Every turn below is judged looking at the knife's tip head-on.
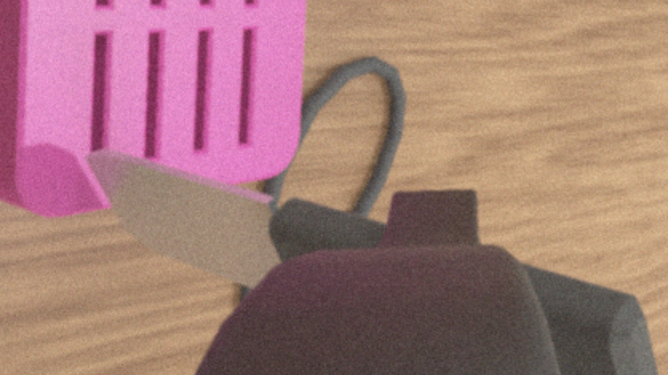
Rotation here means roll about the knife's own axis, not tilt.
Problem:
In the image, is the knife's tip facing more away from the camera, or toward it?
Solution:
away

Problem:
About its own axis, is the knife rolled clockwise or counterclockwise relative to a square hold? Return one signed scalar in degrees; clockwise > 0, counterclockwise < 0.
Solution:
23
